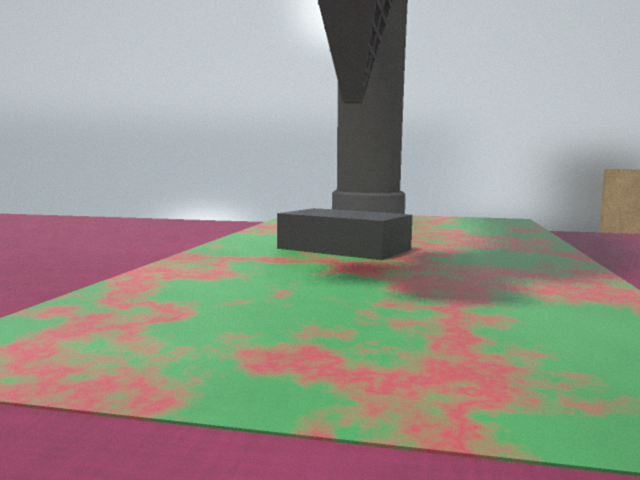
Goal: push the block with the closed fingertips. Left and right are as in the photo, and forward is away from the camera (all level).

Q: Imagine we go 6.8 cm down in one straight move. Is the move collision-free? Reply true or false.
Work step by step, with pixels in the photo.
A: Path of the gripper's tip: (352, 102) to (349, 250)
Height above the table: 8.5 cm to 1.6 cm
Nothing is in the way.
Answer: true
